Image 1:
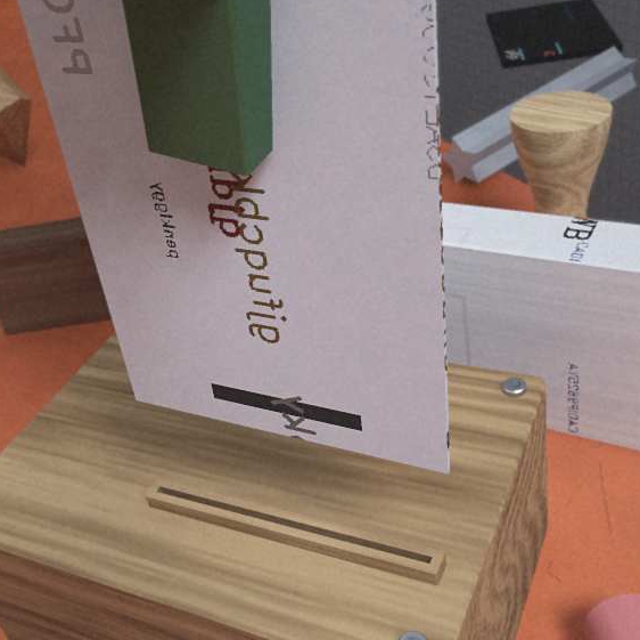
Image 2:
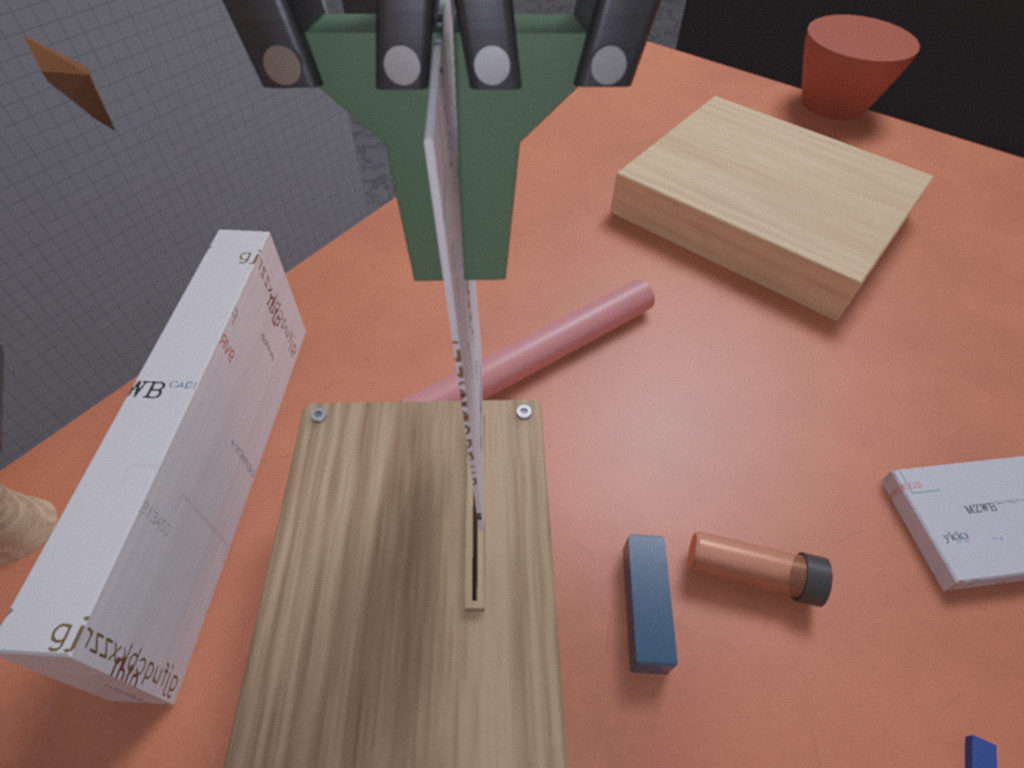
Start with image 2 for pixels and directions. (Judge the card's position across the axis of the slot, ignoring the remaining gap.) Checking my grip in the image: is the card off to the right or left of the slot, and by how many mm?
Right, 2.1 mm

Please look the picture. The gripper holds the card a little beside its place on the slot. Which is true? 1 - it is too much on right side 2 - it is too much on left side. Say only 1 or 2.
1

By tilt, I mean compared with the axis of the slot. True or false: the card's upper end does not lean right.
true

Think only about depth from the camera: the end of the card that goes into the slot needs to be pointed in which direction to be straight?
Away from the camera

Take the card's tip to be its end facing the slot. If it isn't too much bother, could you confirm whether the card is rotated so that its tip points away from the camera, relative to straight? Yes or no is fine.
No

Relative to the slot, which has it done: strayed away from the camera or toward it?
away

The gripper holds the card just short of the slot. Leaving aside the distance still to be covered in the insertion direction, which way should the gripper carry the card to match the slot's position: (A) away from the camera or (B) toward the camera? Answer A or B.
B

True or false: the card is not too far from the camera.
False
